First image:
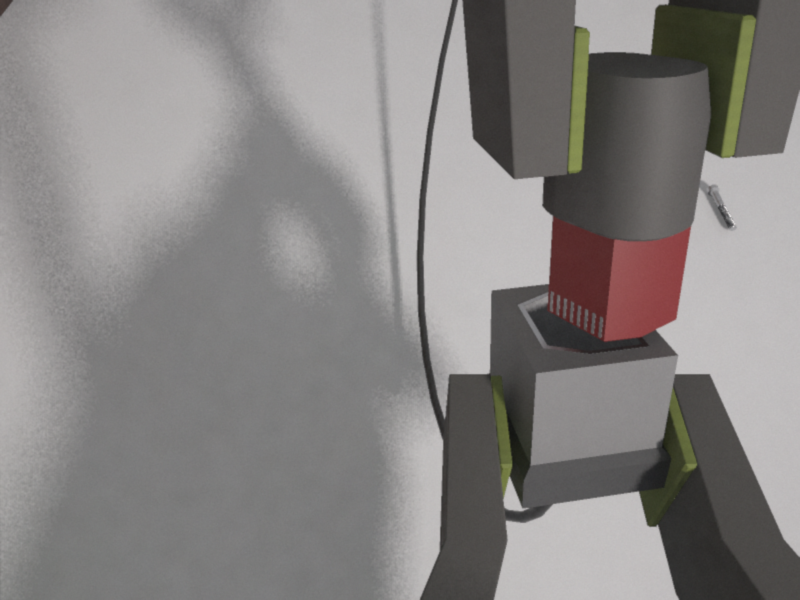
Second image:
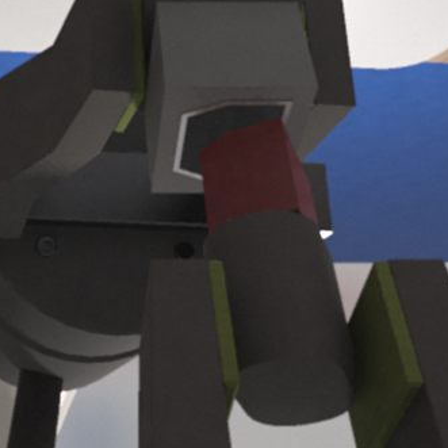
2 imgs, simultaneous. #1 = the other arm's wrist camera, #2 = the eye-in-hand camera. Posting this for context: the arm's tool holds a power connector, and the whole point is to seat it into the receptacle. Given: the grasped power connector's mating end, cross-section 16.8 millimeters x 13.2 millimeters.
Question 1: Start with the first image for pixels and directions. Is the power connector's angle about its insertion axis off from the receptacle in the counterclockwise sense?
Yes.
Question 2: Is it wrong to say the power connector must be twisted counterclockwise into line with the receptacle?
Yes
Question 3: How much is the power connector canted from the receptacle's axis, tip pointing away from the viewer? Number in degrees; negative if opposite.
-1
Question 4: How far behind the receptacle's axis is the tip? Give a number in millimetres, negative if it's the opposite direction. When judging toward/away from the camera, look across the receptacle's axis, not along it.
-0.3
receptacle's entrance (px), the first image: [576, 320]
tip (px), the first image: [604, 313]
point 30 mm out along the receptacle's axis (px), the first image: [593, 138]
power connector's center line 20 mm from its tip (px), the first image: [616, 193]
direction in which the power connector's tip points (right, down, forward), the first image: [0.05, 0.88, 0.48]
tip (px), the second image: [252, 161]
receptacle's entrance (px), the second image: [228, 143]
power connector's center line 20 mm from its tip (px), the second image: [271, 272]
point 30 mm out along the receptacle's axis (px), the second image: [255, 318]
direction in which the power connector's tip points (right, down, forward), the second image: [0.00, -0.76, 0.65]
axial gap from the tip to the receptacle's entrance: 2.0 mm
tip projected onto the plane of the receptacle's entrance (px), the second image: [250, 151]
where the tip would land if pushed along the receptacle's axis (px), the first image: [603, 323]
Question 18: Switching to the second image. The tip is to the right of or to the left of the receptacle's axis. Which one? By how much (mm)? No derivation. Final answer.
3.0 mm right
